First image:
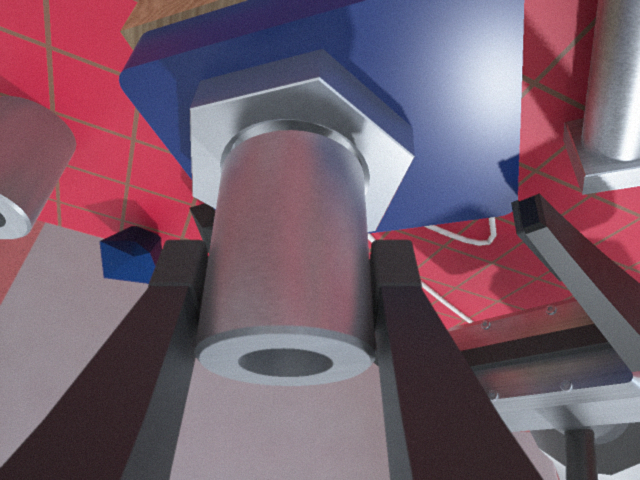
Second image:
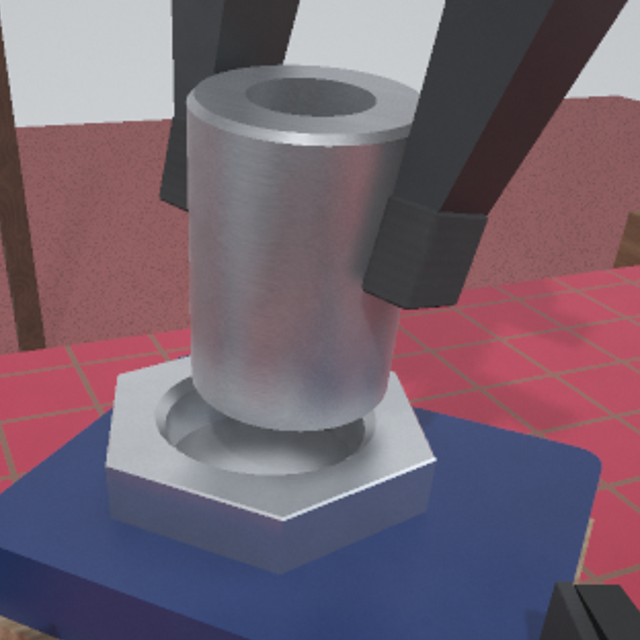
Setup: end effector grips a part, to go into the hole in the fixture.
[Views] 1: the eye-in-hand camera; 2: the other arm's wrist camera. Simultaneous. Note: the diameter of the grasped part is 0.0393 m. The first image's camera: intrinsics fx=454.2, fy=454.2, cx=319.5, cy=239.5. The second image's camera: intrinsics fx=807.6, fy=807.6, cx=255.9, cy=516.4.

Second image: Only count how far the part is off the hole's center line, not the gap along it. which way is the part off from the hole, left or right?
right

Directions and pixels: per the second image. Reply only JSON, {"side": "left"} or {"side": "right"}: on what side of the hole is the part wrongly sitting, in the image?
{"side": "right"}

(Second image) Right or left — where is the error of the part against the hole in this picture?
Right

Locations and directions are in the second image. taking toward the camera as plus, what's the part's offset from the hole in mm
-4.2 mm

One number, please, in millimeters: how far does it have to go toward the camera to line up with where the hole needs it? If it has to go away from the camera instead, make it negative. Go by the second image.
+4.2 mm

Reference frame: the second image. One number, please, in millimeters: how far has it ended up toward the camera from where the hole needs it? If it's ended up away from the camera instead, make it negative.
-4.2 mm

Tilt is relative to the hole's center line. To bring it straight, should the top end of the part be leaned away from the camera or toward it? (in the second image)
Lean it 6 degrees away from the camera.
